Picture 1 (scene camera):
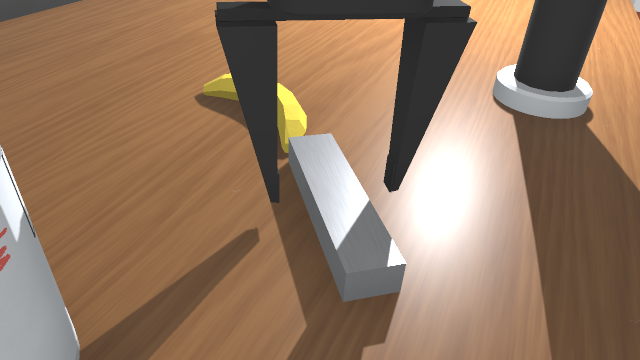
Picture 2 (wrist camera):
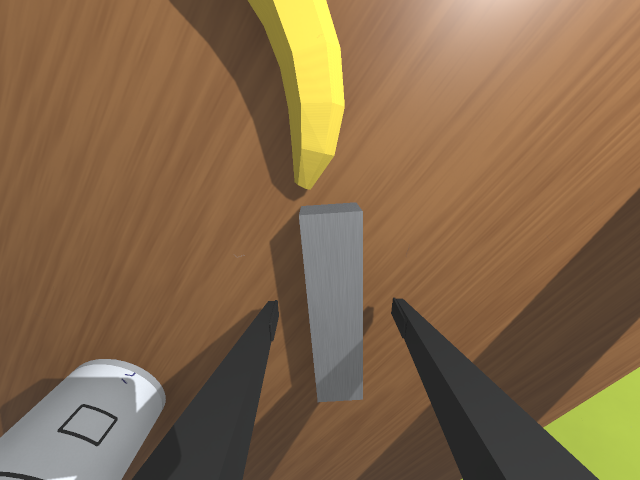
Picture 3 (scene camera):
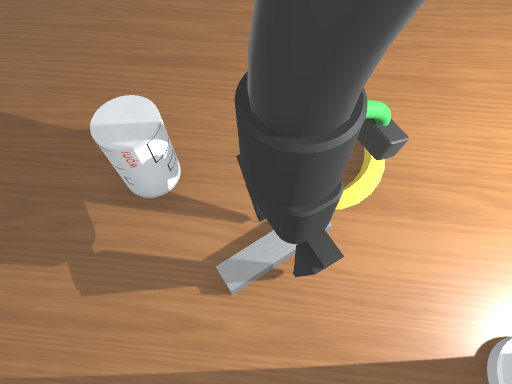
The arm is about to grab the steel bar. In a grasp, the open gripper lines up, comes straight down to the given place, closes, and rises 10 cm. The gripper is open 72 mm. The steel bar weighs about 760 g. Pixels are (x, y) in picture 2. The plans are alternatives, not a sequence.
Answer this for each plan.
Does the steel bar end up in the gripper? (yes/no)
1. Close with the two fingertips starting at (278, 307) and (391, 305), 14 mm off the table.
yes
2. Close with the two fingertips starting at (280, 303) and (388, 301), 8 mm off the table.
yes
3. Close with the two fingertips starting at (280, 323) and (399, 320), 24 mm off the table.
no
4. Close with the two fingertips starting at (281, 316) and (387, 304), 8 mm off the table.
yes
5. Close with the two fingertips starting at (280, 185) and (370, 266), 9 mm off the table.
no
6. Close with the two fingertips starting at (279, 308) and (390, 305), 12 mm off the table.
yes
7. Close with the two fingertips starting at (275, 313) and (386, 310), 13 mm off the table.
yes
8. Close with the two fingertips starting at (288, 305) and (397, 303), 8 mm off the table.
yes
